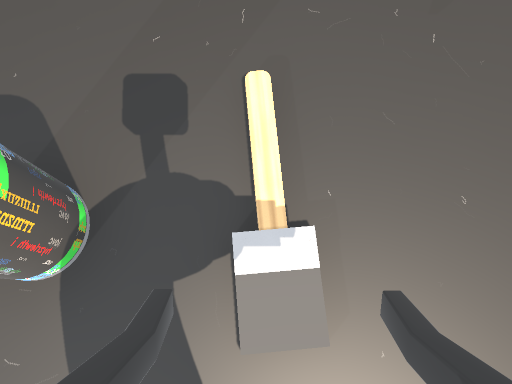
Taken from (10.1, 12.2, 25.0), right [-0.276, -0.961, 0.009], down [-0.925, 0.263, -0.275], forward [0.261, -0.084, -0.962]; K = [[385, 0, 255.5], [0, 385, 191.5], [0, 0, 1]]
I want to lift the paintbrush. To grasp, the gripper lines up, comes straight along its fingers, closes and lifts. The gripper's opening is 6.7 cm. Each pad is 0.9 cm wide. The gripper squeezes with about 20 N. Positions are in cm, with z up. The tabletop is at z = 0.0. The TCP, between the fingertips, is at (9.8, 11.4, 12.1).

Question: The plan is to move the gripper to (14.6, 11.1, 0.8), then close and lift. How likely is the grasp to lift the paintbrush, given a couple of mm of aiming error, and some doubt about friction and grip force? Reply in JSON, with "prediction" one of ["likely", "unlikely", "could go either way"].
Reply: {"prediction": "unlikely"}

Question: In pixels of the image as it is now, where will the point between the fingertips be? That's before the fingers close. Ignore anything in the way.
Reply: (249, 226)

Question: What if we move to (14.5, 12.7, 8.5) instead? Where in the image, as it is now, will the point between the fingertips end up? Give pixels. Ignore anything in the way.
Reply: (213, 204)

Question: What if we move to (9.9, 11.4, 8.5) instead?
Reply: (271, 300)

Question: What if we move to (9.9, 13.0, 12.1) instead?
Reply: (231, 316)

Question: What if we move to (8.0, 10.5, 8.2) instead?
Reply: (304, 340)

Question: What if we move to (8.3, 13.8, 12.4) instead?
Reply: (218, 378)

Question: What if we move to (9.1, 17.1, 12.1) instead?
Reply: (104, 380)

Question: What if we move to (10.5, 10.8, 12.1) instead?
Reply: (288, 276)

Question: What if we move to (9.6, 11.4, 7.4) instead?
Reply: (272, 309)
